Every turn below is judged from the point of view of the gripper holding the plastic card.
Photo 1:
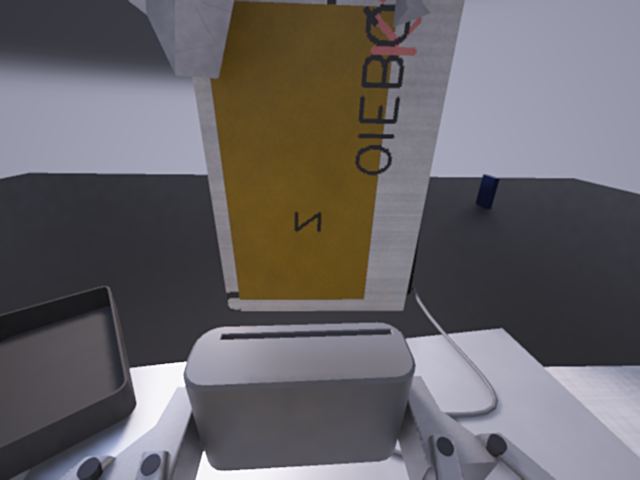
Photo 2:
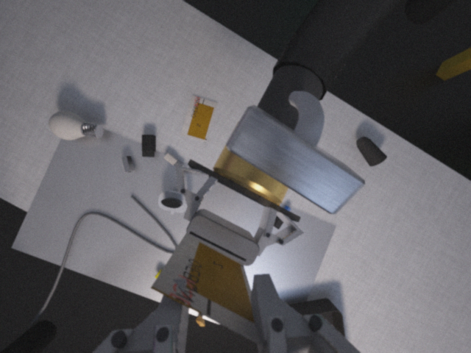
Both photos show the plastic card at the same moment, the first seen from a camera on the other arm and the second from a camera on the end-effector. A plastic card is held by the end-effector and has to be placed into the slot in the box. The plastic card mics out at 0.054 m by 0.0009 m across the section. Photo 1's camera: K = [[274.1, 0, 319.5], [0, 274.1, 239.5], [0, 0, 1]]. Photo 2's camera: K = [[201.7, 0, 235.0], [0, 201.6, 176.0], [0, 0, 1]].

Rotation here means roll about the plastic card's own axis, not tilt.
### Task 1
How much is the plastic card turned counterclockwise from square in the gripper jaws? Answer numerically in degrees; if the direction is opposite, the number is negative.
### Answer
-31
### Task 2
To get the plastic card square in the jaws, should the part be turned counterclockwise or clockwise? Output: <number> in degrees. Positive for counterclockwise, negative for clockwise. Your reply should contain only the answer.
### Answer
31
